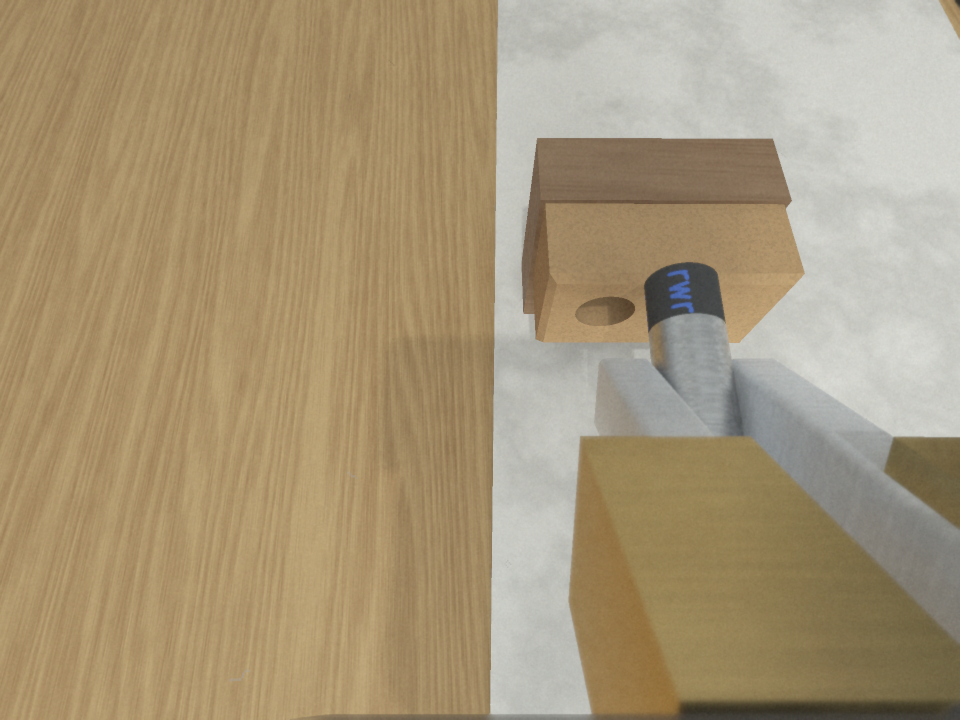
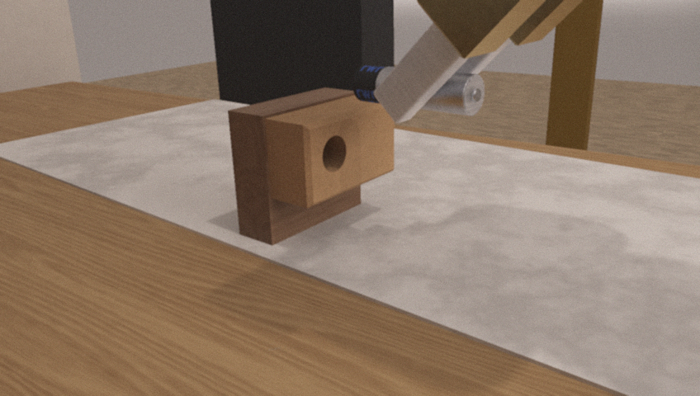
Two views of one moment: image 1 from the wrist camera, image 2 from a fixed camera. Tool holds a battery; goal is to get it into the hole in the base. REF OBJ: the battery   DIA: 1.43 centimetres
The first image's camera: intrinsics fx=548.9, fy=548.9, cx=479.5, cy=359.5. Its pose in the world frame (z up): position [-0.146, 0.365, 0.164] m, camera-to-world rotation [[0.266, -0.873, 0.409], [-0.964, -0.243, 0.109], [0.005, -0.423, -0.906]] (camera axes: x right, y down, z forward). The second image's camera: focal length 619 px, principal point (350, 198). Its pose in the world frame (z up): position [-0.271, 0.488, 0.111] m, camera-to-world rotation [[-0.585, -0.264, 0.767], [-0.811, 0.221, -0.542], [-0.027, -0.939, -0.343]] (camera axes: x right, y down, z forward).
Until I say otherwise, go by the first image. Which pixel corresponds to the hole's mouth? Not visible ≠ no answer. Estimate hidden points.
(604, 312)
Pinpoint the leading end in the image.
(680, 281)
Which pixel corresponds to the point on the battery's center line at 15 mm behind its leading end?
(688, 346)
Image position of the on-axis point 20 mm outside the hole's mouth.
(612, 383)
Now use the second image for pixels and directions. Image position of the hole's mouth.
(334, 153)
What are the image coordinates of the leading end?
(363, 83)
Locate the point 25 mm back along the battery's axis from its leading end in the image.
(415, 88)
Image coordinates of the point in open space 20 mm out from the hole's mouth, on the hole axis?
(373, 161)
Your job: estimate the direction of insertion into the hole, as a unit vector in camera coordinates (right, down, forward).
[-0.78, -0.20, 0.60]
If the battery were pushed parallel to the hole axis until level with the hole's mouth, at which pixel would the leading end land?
(345, 81)
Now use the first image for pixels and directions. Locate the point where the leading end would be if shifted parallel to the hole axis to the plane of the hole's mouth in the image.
(673, 244)
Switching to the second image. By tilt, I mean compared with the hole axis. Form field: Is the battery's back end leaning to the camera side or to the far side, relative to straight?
The back end leans 3° to the camera side.
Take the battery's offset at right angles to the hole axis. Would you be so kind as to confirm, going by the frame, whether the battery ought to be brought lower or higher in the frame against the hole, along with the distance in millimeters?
Lower, 29.7 mm
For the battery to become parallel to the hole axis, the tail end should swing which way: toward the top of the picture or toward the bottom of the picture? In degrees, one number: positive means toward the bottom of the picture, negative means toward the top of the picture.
0
